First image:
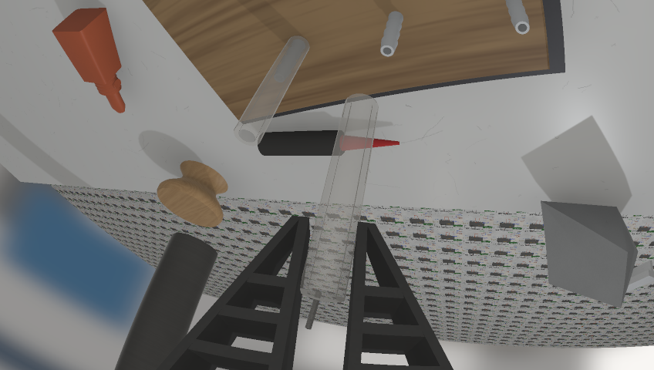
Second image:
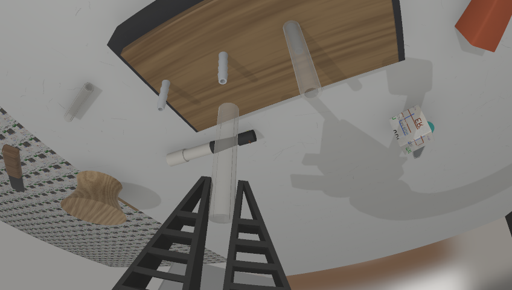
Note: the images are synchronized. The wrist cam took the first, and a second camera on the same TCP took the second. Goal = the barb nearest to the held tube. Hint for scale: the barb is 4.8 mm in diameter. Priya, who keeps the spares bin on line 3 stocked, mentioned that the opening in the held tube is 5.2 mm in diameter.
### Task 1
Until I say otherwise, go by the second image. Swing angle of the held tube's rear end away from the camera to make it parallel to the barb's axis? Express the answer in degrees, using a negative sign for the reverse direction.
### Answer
1

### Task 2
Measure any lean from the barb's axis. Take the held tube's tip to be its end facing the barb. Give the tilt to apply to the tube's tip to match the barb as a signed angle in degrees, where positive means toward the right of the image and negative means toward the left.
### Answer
-4°

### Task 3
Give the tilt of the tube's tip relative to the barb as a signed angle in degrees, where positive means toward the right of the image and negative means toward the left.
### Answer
+4°

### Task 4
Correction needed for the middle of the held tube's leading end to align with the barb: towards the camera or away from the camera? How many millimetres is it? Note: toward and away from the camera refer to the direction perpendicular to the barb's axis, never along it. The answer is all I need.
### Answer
away, 3.2 mm

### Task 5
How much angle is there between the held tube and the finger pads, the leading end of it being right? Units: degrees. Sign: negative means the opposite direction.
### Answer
-5

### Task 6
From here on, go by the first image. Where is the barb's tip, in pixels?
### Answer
[387, 50]

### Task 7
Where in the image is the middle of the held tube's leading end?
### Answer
[361, 105]

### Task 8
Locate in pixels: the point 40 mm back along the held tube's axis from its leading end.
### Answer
[329, 261]

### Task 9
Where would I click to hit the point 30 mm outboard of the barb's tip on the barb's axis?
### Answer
[367, 125]

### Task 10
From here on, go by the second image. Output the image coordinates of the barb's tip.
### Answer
[222, 81]

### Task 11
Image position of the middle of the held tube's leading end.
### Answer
[228, 109]

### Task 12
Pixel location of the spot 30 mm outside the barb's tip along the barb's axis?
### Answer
[222, 132]

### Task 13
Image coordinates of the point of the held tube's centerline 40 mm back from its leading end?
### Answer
[222, 199]

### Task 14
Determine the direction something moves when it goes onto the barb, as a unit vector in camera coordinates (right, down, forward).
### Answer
[-0.07, -0.82, 0.57]

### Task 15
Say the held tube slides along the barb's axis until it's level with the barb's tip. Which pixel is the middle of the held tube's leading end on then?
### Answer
[228, 76]

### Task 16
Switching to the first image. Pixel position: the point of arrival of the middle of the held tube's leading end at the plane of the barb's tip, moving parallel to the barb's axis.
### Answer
[376, 57]
